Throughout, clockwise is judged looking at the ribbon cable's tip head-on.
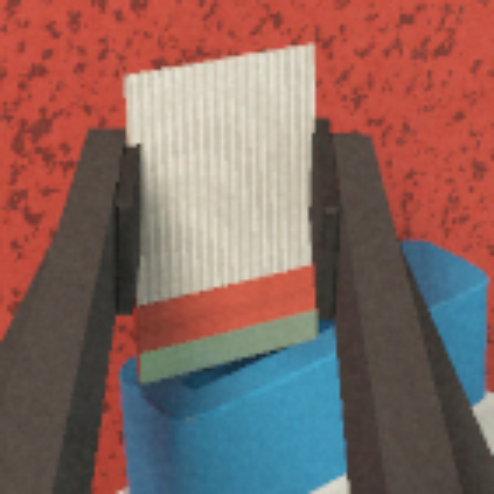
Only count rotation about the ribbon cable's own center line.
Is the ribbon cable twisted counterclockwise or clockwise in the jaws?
clockwise

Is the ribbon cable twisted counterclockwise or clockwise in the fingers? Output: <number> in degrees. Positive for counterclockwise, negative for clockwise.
-26
